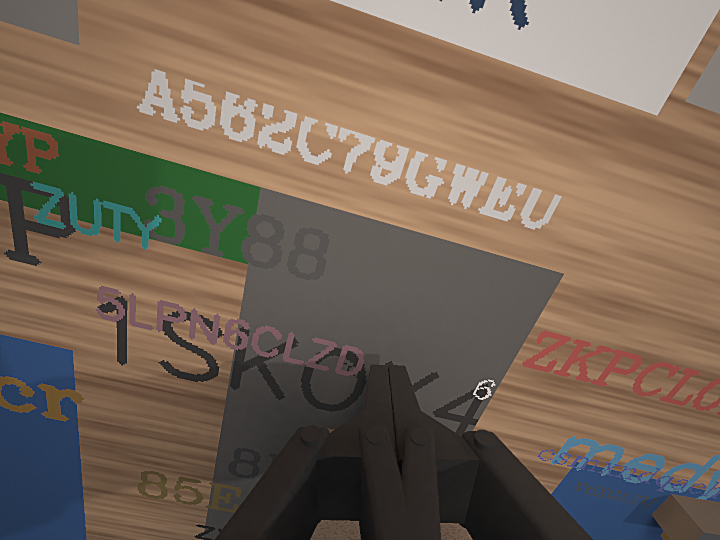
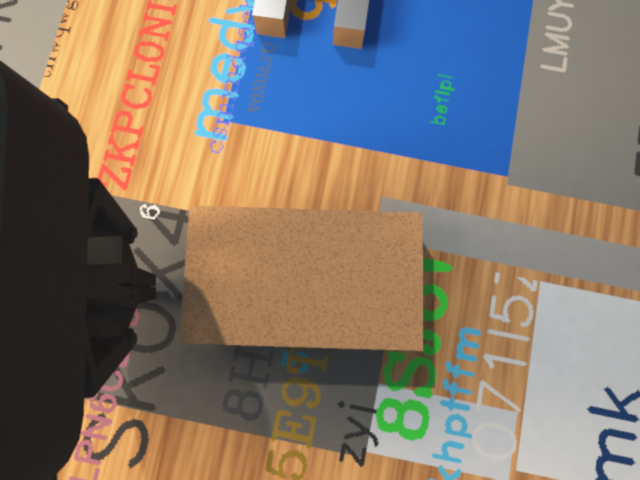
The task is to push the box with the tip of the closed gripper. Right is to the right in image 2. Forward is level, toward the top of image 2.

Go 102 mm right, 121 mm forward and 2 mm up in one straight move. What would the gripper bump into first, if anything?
The box
